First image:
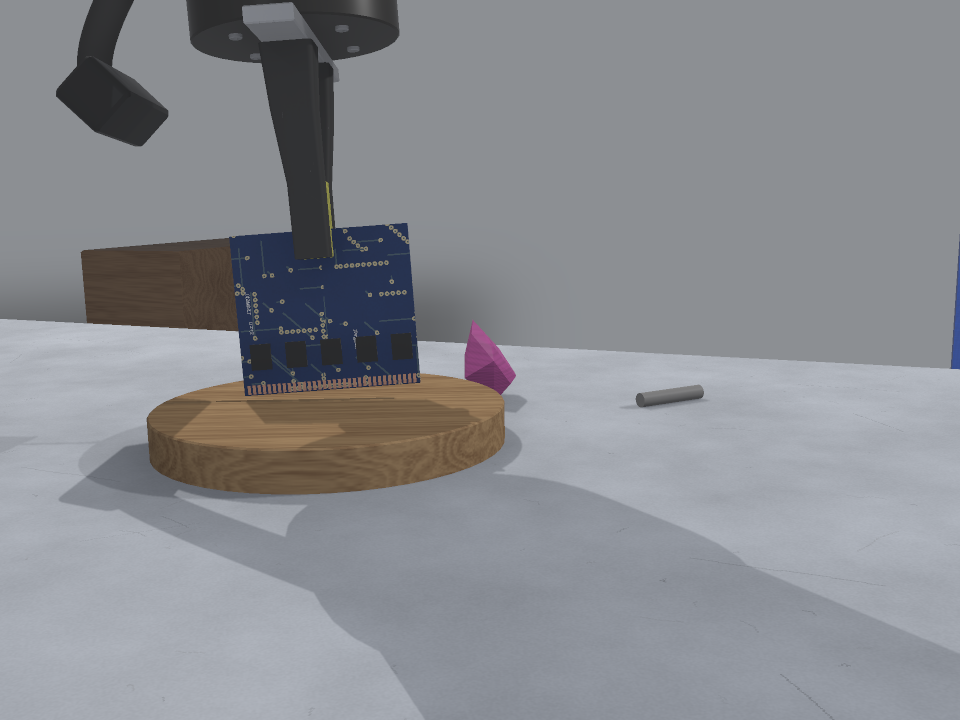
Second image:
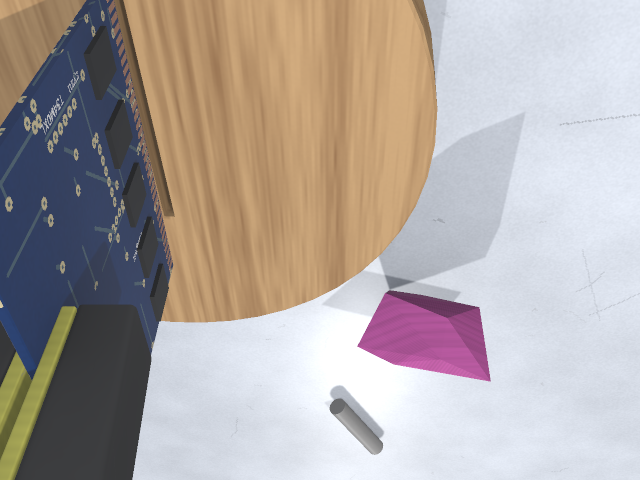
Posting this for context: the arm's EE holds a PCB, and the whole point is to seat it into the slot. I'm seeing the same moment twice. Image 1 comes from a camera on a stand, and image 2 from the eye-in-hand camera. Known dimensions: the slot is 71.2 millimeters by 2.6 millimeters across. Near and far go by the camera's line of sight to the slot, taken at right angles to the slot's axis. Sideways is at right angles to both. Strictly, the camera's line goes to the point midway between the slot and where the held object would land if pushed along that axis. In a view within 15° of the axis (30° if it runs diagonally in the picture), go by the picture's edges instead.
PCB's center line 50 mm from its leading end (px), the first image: (321, 263)

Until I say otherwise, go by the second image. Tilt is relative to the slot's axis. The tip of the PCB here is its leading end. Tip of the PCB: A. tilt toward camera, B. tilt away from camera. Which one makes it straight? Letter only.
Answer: A

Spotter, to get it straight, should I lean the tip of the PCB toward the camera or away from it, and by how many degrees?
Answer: Toward the camera, 5°

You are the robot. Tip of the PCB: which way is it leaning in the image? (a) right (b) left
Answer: b

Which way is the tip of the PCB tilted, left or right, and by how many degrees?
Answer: Left, 2 degrees
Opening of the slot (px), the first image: (305, 399)
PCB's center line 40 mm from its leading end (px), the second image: (93, 283)

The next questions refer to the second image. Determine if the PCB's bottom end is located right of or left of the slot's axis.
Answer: Right
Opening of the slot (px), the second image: (138, 90)
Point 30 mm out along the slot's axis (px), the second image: (89, 186)
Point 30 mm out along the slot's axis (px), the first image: (301, 325)
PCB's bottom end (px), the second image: (143, 146)

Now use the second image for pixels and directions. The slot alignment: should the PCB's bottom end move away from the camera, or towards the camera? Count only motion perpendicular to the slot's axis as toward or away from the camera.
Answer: Towards

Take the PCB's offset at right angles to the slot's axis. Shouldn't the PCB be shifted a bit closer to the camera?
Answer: Yes
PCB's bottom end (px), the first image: (333, 389)
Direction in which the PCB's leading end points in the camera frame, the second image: [0.00, -0.68, 0.74]
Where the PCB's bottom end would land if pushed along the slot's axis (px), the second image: (148, 135)
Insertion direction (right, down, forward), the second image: [0.08, -0.72, 0.69]
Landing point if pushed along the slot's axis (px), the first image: (333, 399)

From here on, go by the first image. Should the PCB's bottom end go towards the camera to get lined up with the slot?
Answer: No

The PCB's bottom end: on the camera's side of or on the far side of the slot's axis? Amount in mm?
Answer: Camera's side, 2.0 mm
